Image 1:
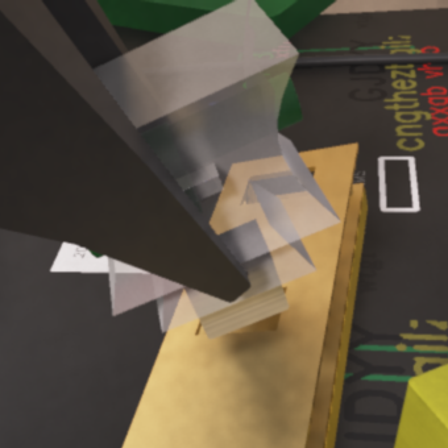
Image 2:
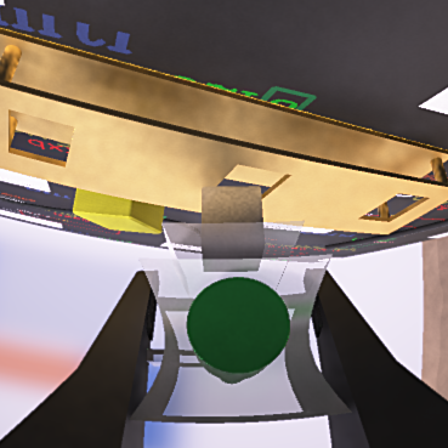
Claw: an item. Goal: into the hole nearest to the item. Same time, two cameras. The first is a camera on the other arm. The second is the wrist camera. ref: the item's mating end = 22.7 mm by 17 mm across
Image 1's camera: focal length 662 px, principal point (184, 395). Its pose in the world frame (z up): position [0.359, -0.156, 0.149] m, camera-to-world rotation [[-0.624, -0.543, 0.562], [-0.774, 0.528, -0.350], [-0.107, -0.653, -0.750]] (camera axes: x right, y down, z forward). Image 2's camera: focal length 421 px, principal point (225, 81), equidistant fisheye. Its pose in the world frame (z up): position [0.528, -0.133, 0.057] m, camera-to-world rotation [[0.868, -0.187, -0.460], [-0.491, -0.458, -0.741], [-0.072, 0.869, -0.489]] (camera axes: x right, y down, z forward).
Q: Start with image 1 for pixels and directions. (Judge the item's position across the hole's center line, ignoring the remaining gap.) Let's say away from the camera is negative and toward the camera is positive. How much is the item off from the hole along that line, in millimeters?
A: +5.4 mm

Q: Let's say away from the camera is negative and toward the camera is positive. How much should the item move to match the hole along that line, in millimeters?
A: -5.4 mm

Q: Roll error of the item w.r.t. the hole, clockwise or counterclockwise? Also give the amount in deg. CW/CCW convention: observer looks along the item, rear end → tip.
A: counterclockwise, 23°

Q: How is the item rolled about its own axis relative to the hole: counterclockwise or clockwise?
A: counterclockwise

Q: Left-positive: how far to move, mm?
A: 0.9 mm

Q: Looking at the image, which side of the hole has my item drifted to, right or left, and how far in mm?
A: Right, 0.9 mm

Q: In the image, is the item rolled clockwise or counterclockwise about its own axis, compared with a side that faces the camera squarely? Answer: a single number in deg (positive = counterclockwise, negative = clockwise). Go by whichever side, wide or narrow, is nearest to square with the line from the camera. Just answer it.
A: -2

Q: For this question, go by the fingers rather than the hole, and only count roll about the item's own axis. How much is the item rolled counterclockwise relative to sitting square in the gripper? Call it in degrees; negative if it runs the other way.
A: 1

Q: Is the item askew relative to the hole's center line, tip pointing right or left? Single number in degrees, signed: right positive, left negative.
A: 3

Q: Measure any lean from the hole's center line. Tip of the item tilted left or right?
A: Right
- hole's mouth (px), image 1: (241, 310)
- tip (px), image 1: (243, 306)
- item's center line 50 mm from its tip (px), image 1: (174, 142)
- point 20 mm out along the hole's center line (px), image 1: (222, 254)
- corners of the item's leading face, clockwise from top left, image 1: (202, 304), (273, 275), (287, 309), (211, 339)
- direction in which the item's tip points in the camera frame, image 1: [0.36, 0.65, 0.67]
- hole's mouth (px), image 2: (247, 186)
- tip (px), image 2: (230, 203)
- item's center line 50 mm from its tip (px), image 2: (234, 366)
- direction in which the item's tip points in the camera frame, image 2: [-0.02, -0.72, 0.69]
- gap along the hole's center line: 5.3 mm
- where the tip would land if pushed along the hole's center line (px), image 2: (230, 188)
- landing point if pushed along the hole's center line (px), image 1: (247, 321)
